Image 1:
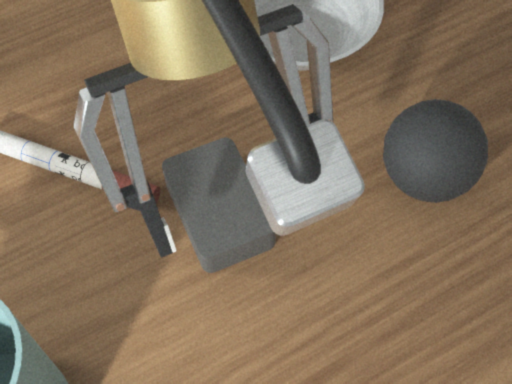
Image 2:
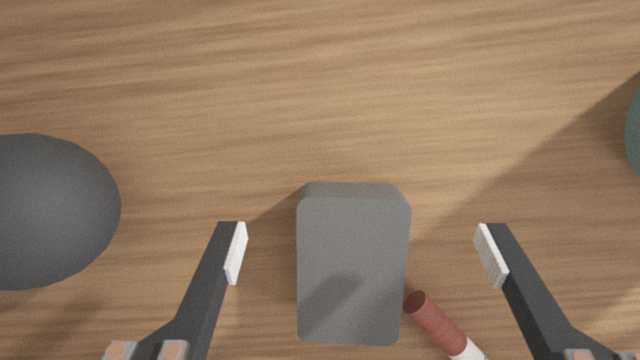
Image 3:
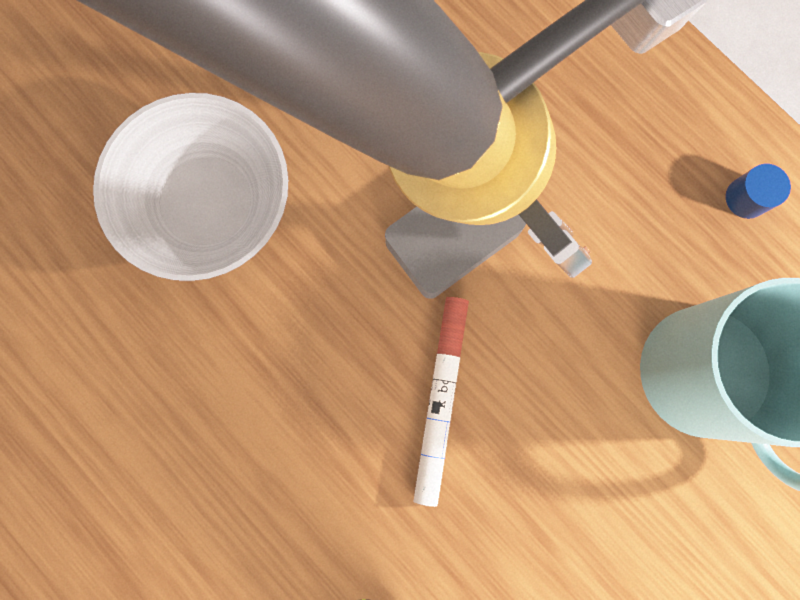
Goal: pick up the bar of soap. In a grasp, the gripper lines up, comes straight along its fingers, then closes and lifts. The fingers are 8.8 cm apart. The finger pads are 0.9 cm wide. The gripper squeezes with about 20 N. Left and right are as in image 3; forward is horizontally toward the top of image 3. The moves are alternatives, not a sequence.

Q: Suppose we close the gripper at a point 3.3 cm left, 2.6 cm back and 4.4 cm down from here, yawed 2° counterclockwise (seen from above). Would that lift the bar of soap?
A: Yes.

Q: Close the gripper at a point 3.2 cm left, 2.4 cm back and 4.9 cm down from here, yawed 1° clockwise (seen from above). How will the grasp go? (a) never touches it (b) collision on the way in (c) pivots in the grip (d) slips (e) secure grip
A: e

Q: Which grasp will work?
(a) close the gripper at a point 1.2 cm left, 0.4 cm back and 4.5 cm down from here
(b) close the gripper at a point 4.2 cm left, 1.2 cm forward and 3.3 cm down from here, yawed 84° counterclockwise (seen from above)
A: (a)
